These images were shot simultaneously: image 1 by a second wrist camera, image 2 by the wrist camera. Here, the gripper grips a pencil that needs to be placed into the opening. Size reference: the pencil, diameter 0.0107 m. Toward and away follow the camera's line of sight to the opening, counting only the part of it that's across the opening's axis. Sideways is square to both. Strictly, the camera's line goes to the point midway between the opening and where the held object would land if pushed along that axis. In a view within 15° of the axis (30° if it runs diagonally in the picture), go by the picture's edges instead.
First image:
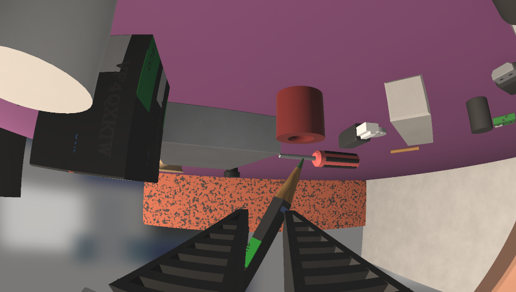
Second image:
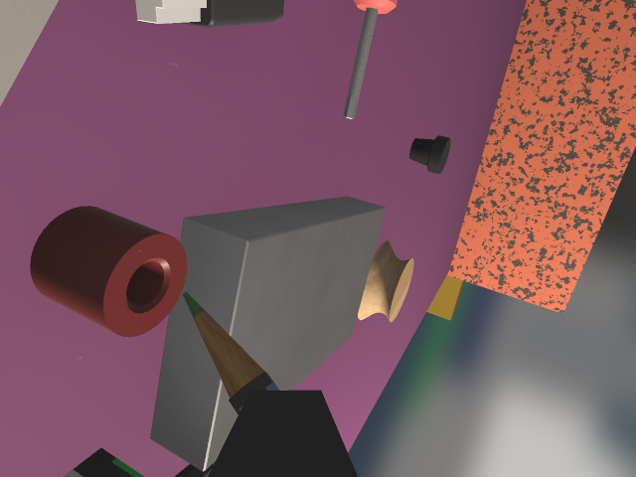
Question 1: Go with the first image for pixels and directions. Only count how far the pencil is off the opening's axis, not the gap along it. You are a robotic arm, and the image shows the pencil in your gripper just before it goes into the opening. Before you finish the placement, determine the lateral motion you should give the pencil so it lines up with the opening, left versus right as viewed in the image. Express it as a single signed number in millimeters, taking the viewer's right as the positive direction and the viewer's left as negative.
-1.3 mm
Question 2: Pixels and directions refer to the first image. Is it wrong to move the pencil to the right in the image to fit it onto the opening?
Yes
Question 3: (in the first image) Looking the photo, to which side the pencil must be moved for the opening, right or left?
Left
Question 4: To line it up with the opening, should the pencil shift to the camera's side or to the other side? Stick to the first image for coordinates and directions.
the camera's side
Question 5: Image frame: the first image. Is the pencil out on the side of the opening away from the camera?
Yes
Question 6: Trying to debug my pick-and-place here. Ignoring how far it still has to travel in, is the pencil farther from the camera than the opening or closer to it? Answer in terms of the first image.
Farther
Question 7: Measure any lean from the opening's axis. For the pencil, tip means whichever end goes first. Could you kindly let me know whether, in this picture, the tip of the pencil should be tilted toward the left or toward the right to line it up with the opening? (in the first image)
The tip should be tilted toward the left.
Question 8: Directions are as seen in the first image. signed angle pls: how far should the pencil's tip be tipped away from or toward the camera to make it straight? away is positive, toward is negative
-21°
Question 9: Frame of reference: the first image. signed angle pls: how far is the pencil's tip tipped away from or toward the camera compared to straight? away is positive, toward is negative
+21°
